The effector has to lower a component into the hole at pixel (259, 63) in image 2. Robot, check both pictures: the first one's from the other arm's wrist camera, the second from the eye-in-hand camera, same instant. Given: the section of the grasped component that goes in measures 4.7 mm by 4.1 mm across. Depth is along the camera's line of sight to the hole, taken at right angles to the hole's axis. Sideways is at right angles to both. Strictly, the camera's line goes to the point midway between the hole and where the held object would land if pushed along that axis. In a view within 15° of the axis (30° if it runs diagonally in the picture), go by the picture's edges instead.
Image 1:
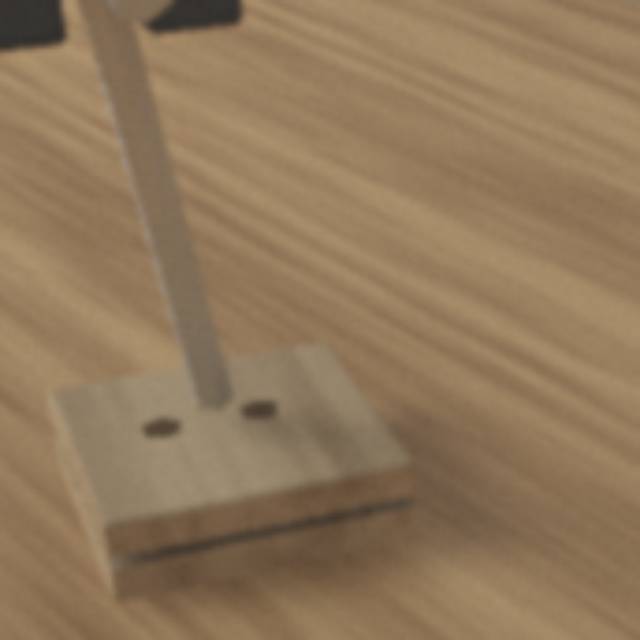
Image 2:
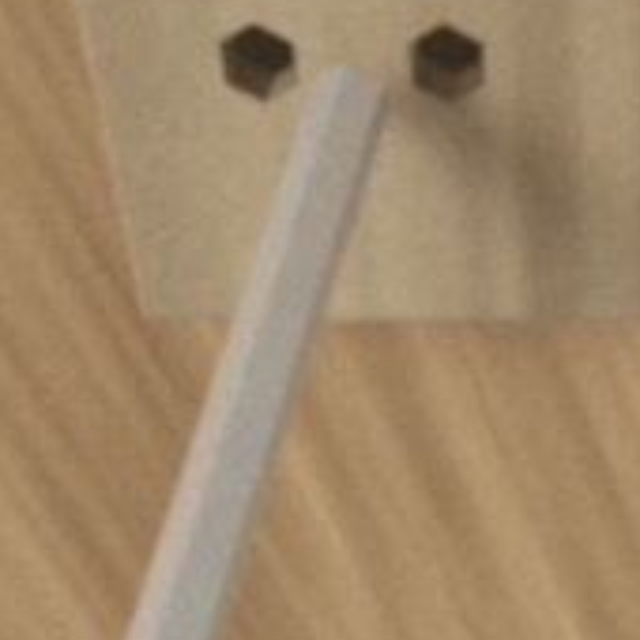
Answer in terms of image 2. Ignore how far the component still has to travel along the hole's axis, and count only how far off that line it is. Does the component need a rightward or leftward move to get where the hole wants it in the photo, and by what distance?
Leftward, 5.7 mm

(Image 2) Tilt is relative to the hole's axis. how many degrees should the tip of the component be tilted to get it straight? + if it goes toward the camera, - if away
-26°

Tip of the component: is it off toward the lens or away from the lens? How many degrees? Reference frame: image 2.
Toward the lens, 26°

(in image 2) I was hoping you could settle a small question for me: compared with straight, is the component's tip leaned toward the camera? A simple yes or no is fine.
Yes
